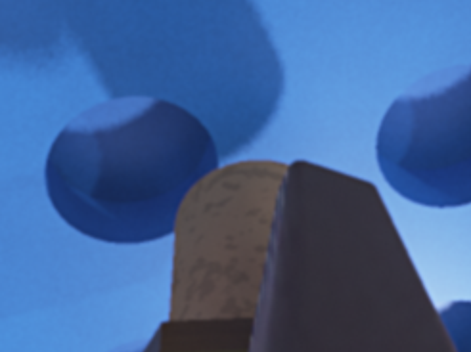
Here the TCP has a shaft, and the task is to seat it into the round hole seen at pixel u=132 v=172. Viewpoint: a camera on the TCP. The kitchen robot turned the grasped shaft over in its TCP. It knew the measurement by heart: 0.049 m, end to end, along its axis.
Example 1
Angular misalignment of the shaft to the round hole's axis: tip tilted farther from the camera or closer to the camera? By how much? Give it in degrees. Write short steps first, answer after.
If it were straight, the shaft would be seen about 37° from end-on
It's seen about 34° from end-on
Its tail end leans 37 - 34 = 3° closer to the camera, so its tip points farther from the camera
So: farther, 3 degrees
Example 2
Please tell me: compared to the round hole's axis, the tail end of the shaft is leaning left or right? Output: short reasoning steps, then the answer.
Tip at (257, 231)
10 mm back along its center line: (259, 272)
If it were straight, that would be at (268, 273)
The difference has a component of 8.9 px left
At about 7.3 px/mm, that's 8.9 / 7.3 = 1.2 mm
Its tail end leans asin(1.2 / 10) = 7° that way, so its tip points right
So: left
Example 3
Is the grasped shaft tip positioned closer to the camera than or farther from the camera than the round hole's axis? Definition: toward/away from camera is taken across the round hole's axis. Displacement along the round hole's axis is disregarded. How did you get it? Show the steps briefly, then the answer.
Tip at (257, 231), round hole at (132, 172)
Gap along the axis ≈ 11.9 mm
Pushed straight in, it lands at (245, 185)
Its miss has a component of 34.8 px farther from the camera
Scale that way ≈ 5.55 px/mm
Offset = 34.8 / 5.55 = 6.3 mm
So: farther
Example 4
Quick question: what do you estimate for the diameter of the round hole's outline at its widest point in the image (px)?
175 px
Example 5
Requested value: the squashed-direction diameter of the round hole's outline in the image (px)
146 px
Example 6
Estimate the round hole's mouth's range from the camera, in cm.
18.8 cm
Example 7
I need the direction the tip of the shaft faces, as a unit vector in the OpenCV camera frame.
[-0.04, -0.39, 0.92]
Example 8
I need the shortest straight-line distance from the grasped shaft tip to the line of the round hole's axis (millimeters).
17.5 mm
